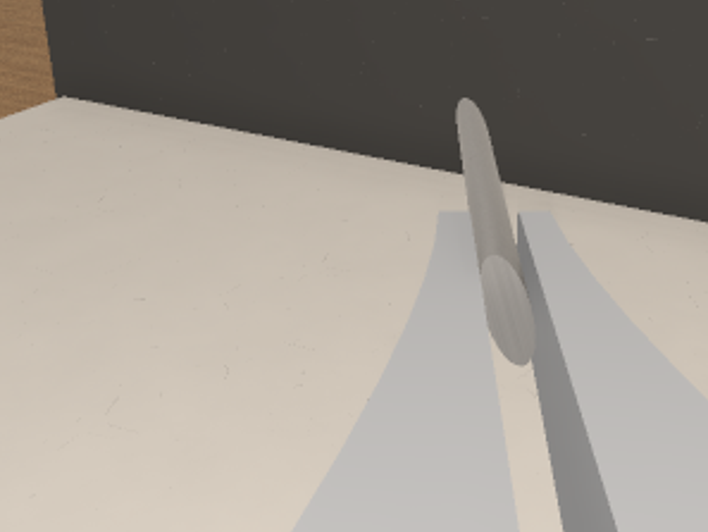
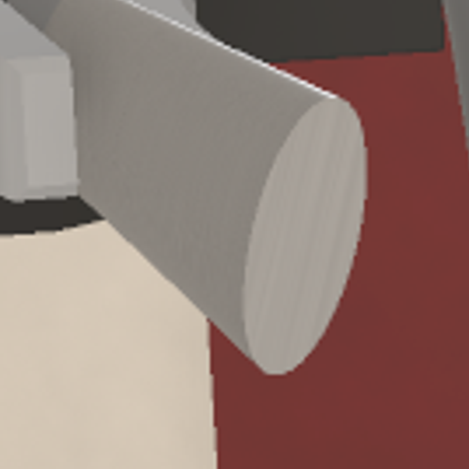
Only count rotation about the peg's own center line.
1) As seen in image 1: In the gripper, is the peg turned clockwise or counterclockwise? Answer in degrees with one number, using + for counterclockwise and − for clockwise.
16.5
